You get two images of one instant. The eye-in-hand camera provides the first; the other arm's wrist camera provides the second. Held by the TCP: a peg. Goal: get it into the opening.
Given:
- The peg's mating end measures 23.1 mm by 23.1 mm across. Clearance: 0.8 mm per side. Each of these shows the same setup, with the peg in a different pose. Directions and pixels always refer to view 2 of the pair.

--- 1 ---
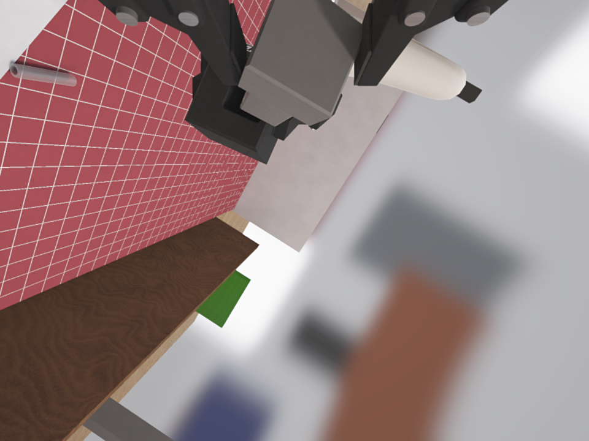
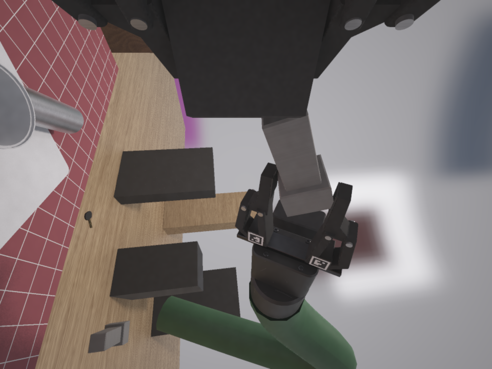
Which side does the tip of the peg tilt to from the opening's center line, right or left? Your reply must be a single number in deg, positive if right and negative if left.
-21
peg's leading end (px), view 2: [281, 108]
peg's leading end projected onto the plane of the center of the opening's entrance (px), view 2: [283, 96]
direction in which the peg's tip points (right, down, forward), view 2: [-0.36, -0.64, -0.68]

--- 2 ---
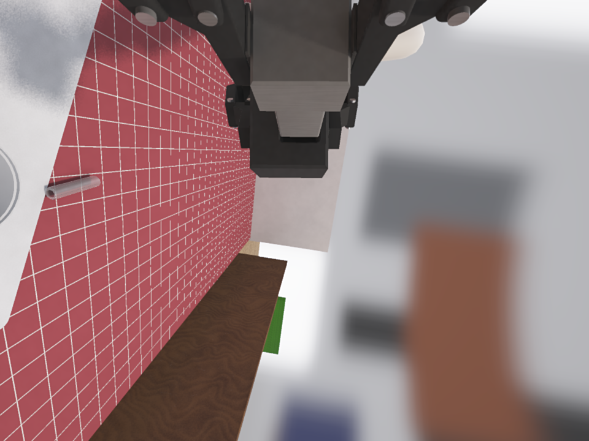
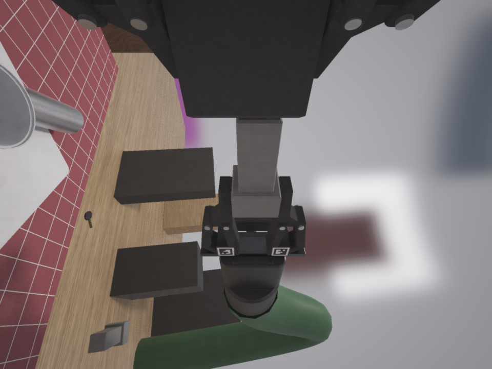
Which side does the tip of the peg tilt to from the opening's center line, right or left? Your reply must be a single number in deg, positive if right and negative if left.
0
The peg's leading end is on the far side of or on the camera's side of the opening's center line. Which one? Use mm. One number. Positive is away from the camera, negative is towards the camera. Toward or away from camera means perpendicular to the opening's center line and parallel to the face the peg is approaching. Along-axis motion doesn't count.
0
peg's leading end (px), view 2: [258, 109]
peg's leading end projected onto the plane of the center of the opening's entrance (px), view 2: [259, 96]
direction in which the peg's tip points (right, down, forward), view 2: [0.00, -0.69, -0.72]

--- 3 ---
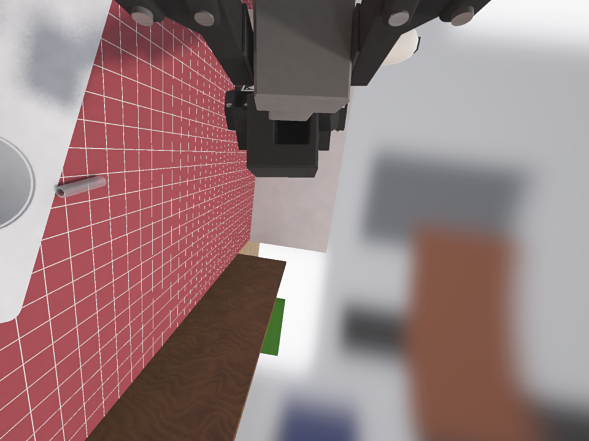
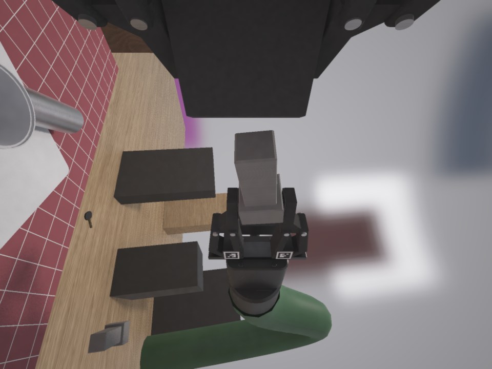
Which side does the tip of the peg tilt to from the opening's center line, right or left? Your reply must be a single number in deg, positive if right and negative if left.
-6
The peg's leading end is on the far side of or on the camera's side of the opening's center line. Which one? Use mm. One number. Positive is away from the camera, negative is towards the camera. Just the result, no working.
-7
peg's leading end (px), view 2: [254, 144]
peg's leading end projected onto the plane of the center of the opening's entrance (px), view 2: [256, 102]
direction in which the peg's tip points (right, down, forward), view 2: [-0.11, -0.54, -0.84]

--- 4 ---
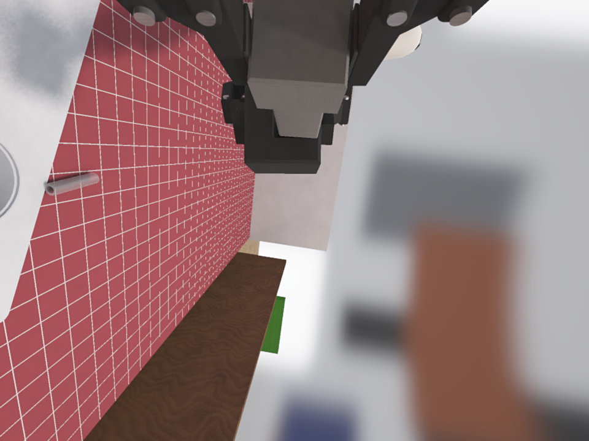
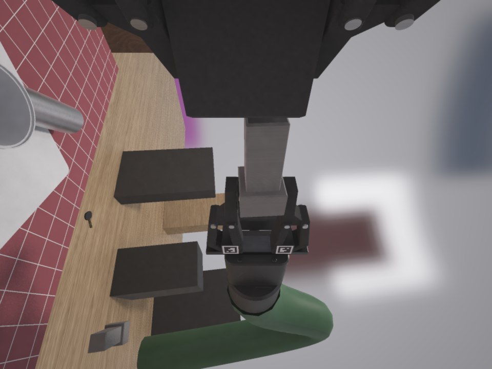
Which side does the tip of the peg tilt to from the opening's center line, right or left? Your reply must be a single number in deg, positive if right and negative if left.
0
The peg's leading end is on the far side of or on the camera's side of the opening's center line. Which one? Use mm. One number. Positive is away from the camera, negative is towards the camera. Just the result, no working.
+4
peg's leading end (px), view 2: [265, 112]
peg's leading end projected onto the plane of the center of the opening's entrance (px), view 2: [267, 92]
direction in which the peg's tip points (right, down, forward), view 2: [0.00, -0.69, -0.72]
